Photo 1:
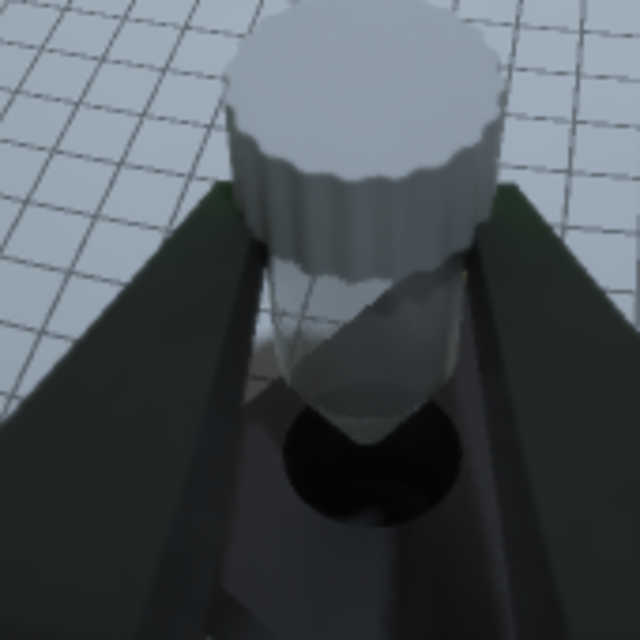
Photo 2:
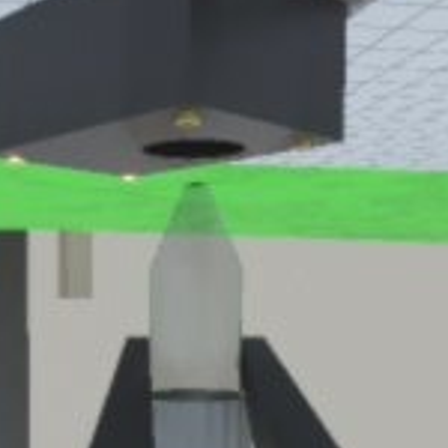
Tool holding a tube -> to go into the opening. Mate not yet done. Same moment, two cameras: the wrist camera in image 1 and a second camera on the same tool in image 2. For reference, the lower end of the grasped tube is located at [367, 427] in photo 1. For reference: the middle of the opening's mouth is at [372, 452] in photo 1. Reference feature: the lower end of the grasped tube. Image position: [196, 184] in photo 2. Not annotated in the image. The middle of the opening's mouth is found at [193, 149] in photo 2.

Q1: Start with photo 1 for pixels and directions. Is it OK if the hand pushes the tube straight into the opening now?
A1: Yes. It's lined up and straight, so slide it straight in.
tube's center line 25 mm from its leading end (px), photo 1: [365, 294]
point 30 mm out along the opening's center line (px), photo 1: [371, 301]
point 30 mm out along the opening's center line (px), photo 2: [192, 303]
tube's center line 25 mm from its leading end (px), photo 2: [195, 312]
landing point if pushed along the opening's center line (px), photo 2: [196, 149]
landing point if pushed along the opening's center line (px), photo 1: [367, 456]

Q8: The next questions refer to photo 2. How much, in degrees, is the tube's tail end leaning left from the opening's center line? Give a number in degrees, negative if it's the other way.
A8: 0.0

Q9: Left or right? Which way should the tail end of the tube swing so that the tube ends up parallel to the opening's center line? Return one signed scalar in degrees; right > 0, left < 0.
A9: 0.0
